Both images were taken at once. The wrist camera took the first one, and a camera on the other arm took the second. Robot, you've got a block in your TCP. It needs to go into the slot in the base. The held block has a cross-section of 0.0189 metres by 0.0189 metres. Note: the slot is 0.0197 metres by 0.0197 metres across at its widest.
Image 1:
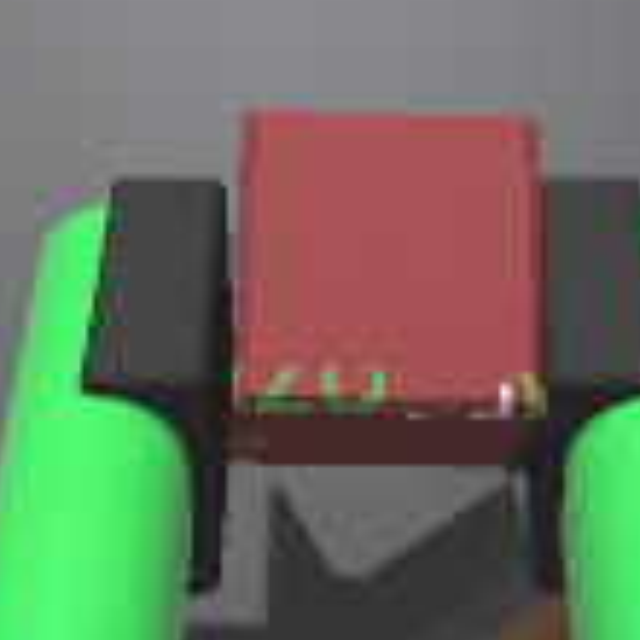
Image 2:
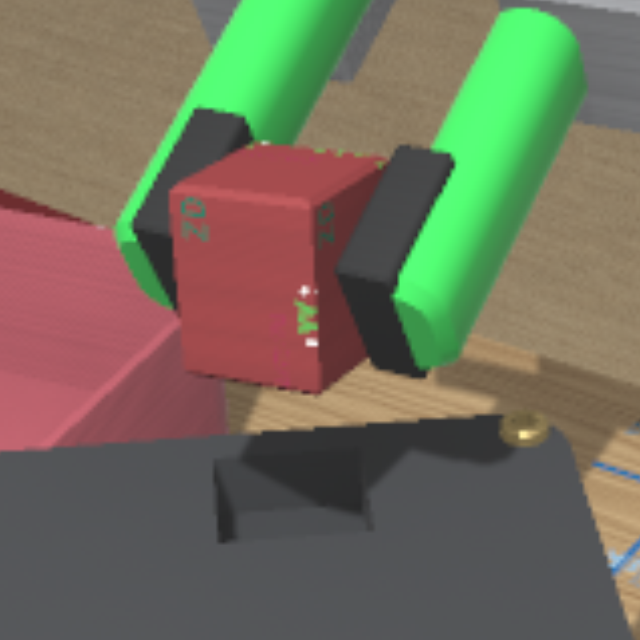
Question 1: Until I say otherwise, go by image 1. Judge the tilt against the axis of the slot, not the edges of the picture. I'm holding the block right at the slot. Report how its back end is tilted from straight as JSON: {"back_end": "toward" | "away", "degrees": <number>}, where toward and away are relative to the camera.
{"back_end": "toward", "degrees": 7}

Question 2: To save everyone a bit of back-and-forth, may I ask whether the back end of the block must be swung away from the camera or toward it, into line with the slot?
Away

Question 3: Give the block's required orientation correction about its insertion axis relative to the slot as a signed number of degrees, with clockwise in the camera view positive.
-33°

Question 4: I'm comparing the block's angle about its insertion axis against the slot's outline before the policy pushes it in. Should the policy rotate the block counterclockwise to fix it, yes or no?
Yes.

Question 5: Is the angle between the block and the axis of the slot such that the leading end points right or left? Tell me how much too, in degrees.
left, 4°

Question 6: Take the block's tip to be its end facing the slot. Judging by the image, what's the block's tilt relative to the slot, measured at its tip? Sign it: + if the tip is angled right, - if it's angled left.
-4°

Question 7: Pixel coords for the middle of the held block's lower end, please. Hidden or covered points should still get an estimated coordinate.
(364, 334)

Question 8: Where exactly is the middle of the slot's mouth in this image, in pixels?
(381, 417)

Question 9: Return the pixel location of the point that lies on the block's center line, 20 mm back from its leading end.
(387, 269)

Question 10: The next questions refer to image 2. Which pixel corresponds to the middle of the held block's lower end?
(291, 359)

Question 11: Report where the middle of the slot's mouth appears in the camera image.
(291, 493)

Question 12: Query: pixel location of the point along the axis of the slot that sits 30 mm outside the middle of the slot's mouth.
(279, 283)

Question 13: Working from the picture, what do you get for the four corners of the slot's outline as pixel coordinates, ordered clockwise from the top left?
(212, 458), (360, 447), (374, 531), (218, 543)

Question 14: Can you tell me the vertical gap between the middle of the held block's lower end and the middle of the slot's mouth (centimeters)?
2.0 cm

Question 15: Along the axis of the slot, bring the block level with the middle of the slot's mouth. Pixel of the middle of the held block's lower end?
(298, 497)

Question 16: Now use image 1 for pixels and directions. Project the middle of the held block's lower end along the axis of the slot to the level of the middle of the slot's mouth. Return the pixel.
(365, 412)

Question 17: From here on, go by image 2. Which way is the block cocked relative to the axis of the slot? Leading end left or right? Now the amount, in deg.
0°
